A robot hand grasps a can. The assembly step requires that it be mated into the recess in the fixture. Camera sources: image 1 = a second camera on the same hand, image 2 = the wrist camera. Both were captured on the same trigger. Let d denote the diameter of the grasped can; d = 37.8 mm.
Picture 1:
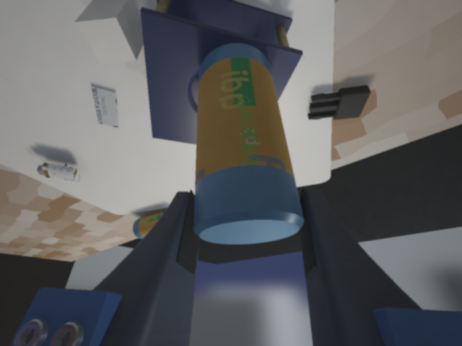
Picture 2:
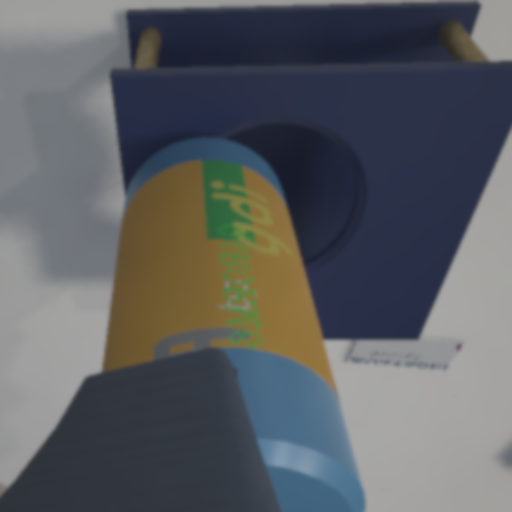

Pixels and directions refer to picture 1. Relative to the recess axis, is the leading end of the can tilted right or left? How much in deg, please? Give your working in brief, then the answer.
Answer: Leading end at [234, 76]
50 mm back along its center line: [241, 155]
If it were straight, that would be at [234, 151]
The difference has a component of 7.1 px right
At about 2.42 px/mm, that's 7.1 / 2.42 = 2.9 mm
Its tail end leans asin(2.9 / 50) = 3° that way, so its leading end points left
So: Left, 3°

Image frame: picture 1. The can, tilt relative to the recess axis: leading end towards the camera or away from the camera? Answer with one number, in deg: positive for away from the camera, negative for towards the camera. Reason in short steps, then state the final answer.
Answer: Leading end at [234, 76]
50 mm back along its center line: [241, 155]
If it were straight, that would be at [234, 151]
The difference has a component of 3.8 px away from the camera
At about 1.48 px/mm, that's 3.8 / 1.48 = 2.6 mm
Its tail end leans asin(2.6 / 50) = 3° that way, so its leading end points towards the camera
So: -3

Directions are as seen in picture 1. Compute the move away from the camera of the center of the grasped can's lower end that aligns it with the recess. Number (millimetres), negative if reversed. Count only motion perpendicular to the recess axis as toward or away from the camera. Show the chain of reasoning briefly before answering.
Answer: Picture 1: leading end at [234, 76], recess at [225, 97]
Picture 2: leading end at [203, 214], recess at [269, 212]
Let g be the gap along the axis, d the offset away from picture 1's camera, and s the offset to the right in picture 1
s ≈ 4.7 mm
In picture 1 it looks -10.6 mm out along the axis: 0.62 g + 0.78 d - 0.02 s = -10.6
In picture 2 it looks -15.4 mm across the axis (right is positive): 1.0 d - 0.03 s = -15.4
Solving: g = 2.3 mm, d = -15.3 mm
So: 15.3
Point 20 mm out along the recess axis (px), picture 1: [225, 121]
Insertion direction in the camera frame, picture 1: [0.01, -0.85, 0.53]
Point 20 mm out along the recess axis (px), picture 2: [276, 265]
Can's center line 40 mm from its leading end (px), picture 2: [210, 324]
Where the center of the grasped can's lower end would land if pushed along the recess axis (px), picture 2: [203, 208]
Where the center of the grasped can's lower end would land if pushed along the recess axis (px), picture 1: [234, 74]

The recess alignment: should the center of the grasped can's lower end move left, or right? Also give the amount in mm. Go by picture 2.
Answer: Right, 15.8 mm

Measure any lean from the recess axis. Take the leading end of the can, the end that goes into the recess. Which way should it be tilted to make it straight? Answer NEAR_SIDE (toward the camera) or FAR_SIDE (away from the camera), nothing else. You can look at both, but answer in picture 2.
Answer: NEAR_SIDE

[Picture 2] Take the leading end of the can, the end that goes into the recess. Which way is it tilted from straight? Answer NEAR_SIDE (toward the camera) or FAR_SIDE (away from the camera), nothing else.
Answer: FAR_SIDE
